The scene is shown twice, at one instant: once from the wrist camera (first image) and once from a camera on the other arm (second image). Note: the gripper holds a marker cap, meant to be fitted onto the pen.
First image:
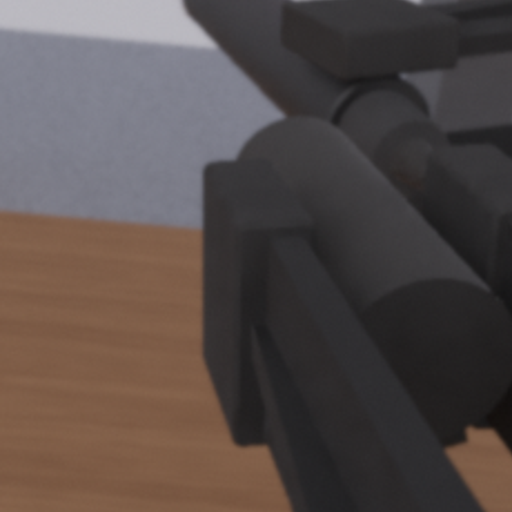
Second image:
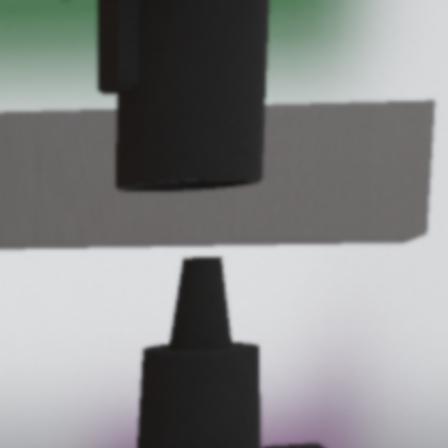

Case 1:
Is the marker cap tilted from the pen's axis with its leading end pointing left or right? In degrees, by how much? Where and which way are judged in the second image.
0 degrees
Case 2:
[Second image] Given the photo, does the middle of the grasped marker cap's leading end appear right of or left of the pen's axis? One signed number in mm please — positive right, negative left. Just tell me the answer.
-1.7
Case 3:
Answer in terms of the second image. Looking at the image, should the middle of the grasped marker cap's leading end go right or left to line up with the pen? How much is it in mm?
Right, 1.7 mm
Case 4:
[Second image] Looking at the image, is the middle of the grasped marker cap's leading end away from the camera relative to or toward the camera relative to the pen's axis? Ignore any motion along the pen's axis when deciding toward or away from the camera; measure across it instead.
Away
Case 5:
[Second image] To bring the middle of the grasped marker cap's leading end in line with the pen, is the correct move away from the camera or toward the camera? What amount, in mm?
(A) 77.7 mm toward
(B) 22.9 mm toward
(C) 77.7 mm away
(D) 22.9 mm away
B
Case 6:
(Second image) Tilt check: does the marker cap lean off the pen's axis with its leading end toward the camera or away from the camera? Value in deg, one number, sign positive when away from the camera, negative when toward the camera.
-4
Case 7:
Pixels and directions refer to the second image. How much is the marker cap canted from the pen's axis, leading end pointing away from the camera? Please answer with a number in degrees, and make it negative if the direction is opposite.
-4
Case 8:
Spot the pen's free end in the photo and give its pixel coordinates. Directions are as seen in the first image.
(436, 181)
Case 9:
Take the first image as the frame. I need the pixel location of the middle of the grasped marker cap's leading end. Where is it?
(293, 178)
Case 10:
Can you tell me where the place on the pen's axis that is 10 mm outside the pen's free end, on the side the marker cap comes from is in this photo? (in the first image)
(466, 207)
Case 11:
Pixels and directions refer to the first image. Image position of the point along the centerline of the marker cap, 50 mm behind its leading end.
(422, 356)
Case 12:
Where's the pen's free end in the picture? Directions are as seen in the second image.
(202, 256)
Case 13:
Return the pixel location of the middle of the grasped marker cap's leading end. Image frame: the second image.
(187, 186)
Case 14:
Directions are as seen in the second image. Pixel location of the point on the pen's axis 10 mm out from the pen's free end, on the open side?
(204, 151)
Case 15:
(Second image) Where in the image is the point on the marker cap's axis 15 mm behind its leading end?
(191, 48)
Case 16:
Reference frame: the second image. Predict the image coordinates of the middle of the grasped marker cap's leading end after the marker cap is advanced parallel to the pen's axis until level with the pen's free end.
(186, 248)
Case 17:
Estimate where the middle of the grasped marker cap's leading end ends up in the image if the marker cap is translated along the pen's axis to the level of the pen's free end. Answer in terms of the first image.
(278, 160)
